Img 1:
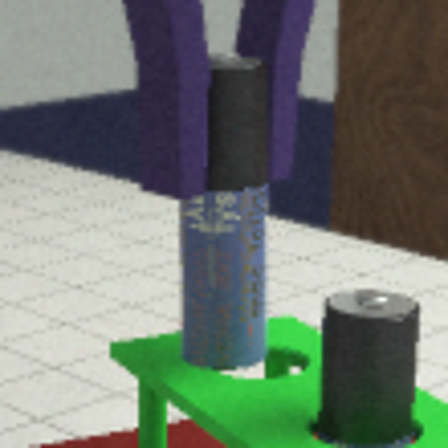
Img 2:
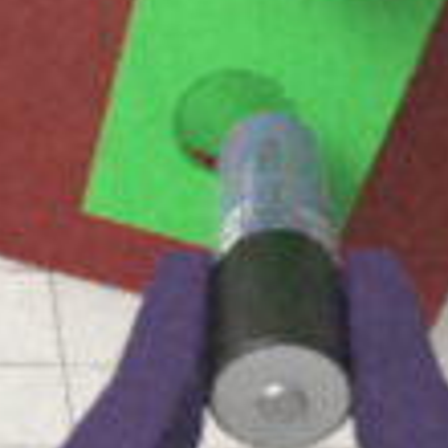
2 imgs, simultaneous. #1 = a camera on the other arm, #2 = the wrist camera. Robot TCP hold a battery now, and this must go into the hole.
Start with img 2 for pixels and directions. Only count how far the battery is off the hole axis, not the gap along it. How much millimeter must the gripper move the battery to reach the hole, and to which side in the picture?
4.6 mm to the left

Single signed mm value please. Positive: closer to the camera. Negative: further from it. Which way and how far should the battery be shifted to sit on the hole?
3.6
